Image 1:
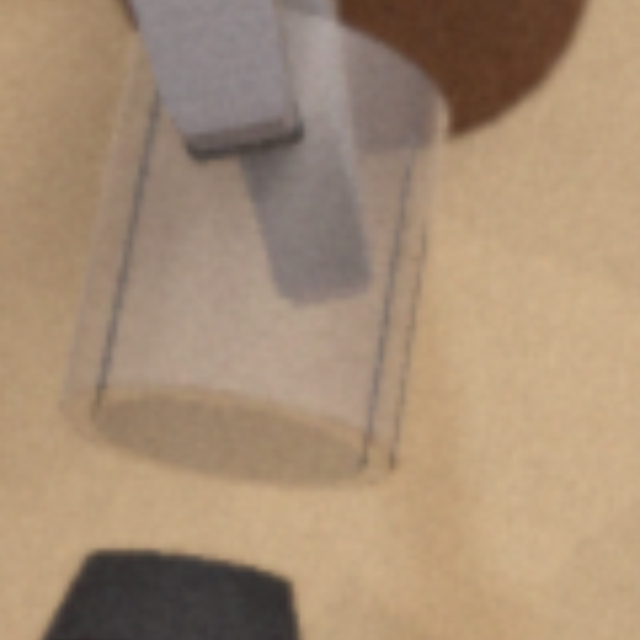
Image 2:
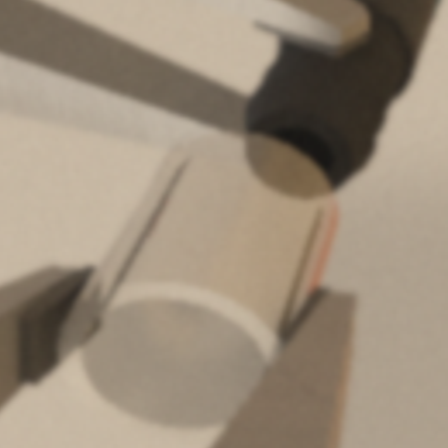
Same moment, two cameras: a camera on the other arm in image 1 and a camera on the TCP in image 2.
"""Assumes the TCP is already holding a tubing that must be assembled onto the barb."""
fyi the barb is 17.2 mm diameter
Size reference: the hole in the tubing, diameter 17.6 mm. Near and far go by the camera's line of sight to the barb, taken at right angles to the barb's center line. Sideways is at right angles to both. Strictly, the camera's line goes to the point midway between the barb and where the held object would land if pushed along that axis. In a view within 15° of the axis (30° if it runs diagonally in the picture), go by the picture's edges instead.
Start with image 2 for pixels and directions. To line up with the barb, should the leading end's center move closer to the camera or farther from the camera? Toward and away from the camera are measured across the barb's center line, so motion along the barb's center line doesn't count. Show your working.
Image 2: leading end at (246, 207), barb at (298, 155)
Image 1: leading end at (232, 444), barb at (191, 570)
Let g be the gap along the axis, d the offset away from image 2's camera, and s the offset to the right in image 2
s ≈ -2.8 mm
In image 2 it looks 8.0 mm out along the axis: 0.6 g + 0.8 d + 0.01 s = 8.0
In image 1 it looks 8.8 mm out along the axis: 0.99 g + 0.1 d - 0.12 s = 8.8
Solving: g = 8.2 mm, d = 3.9 mm
Answer: closer
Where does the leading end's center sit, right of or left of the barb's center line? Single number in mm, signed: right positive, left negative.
-2.8
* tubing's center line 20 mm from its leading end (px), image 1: (278, 176)
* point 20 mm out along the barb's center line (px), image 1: (236, 297)
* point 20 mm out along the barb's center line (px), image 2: (251, 255)
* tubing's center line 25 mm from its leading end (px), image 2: (181, 354)
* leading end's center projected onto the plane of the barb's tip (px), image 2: (265, 169)
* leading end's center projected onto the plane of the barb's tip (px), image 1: (213, 562)
